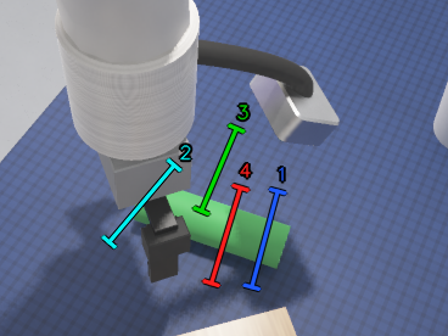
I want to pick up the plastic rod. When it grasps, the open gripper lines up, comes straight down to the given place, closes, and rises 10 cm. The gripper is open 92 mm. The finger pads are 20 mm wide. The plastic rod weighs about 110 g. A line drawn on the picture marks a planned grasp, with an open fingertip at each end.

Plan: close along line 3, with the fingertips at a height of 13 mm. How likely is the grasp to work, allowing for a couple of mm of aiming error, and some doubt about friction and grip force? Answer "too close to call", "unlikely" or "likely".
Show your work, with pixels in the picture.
Open fingertips: [201, 210] and [236, 128]
Way in: a finger hits the plastic rod at [210, 207].
Answer: unlikely
